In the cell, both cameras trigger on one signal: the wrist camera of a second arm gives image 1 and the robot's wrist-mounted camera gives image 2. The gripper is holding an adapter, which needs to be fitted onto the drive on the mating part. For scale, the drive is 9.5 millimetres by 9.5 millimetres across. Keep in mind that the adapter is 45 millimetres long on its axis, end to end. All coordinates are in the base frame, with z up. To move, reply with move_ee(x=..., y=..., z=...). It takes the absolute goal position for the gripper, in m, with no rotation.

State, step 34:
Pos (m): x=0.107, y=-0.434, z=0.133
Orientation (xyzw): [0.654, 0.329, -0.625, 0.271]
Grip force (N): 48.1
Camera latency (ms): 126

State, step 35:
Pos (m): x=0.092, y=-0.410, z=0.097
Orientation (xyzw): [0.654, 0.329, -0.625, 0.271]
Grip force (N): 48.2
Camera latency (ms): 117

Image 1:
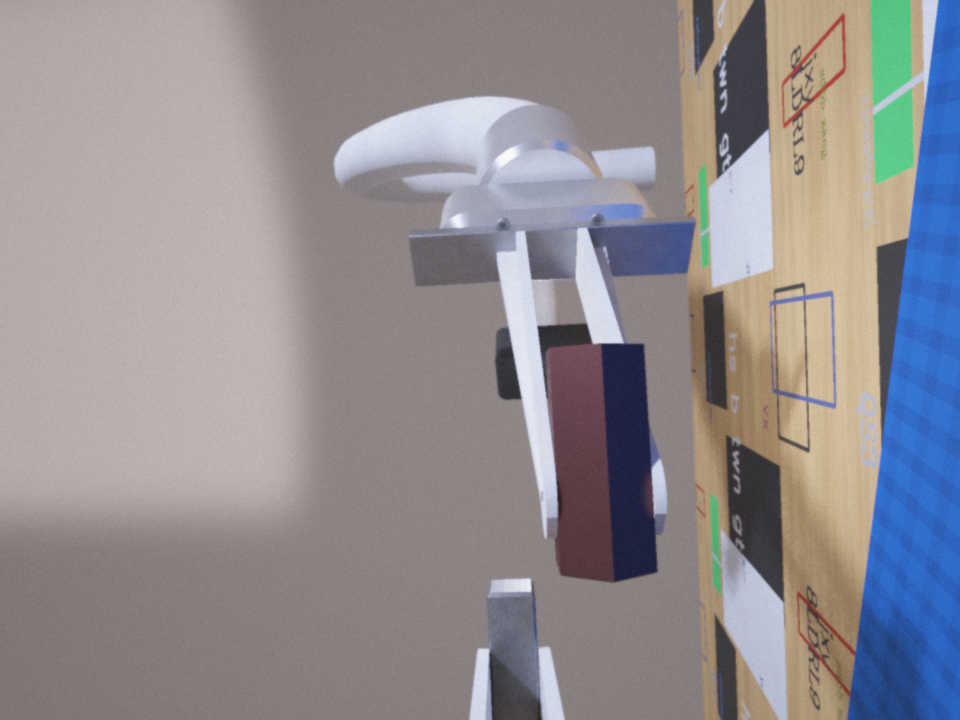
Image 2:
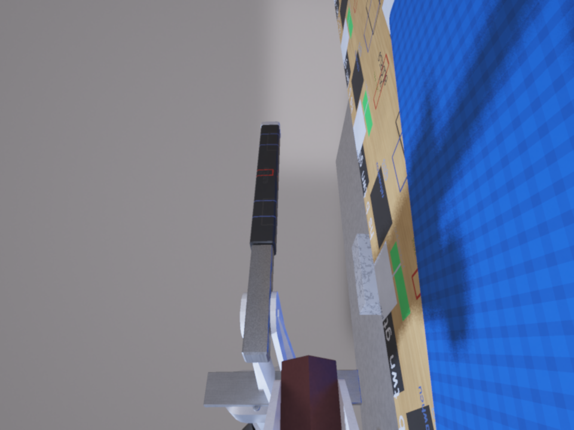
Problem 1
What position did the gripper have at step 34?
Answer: x=0.107, y=-0.434, z=0.133
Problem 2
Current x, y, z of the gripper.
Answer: x=0.092, y=-0.410, z=0.097
